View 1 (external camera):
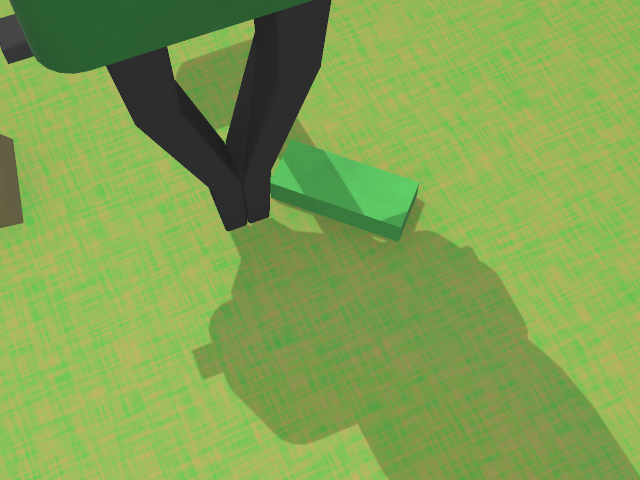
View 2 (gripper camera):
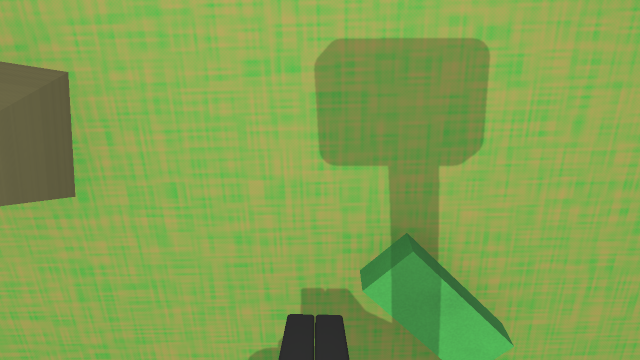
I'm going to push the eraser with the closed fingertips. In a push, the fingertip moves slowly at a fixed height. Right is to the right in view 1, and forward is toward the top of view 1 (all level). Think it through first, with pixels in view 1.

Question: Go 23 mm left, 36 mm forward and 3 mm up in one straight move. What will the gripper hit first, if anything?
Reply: Path of the gripper's tip: (239, 203) to (182, 114)
Height above the table: 21 mm to 24 mm
Nothing is in the way.
Answer: Nothing
